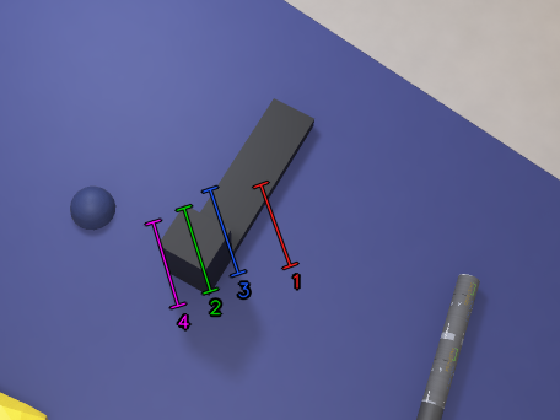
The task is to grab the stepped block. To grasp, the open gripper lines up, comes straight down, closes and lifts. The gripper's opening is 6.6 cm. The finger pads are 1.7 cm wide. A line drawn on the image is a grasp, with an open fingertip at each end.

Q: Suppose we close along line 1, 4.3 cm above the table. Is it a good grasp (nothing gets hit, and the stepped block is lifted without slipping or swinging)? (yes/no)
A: no
